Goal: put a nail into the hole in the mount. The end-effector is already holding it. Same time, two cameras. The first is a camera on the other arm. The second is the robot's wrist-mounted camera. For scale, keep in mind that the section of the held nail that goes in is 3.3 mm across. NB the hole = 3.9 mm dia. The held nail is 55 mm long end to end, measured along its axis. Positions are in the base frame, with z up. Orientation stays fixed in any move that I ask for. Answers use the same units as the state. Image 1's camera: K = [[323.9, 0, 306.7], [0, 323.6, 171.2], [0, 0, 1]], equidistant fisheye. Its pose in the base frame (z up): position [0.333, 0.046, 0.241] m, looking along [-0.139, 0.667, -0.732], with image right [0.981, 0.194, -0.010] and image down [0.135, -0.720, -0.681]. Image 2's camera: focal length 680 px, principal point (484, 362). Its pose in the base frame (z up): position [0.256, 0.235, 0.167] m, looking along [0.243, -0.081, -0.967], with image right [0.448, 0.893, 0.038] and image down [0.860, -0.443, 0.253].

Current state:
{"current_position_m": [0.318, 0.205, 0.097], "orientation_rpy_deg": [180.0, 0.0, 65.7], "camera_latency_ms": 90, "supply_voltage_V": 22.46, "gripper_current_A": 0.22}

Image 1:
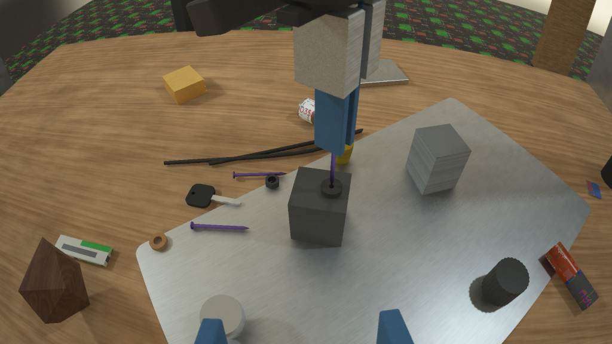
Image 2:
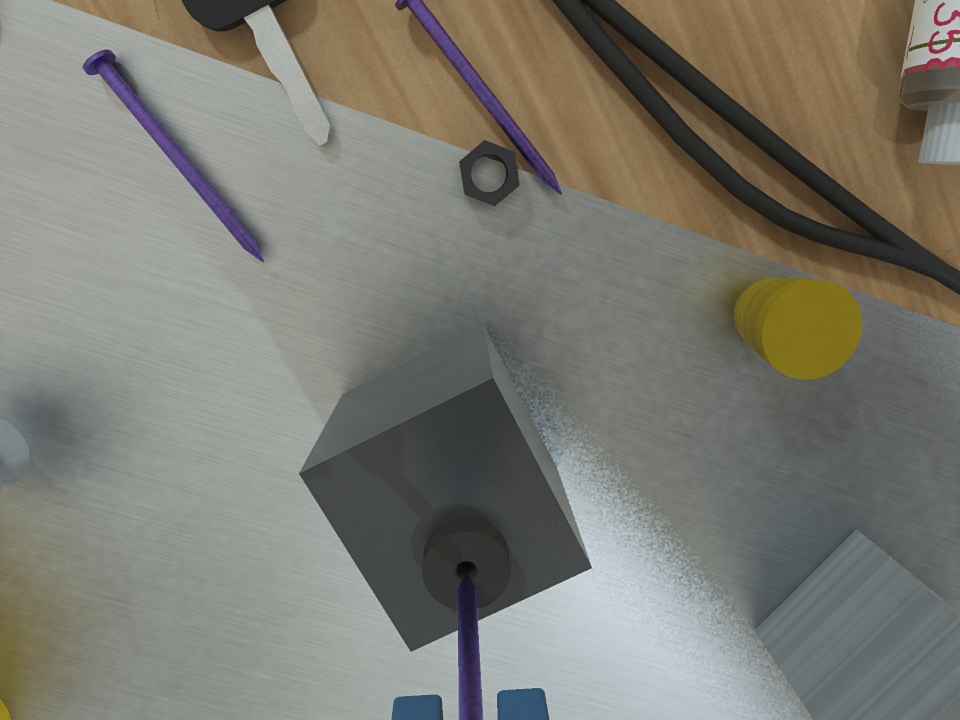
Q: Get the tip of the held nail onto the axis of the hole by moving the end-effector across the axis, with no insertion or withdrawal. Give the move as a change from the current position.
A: [0.000, 0.000, 0.000]
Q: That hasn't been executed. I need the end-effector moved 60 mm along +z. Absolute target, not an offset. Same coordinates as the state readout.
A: [0.318, 0.205, 0.157]
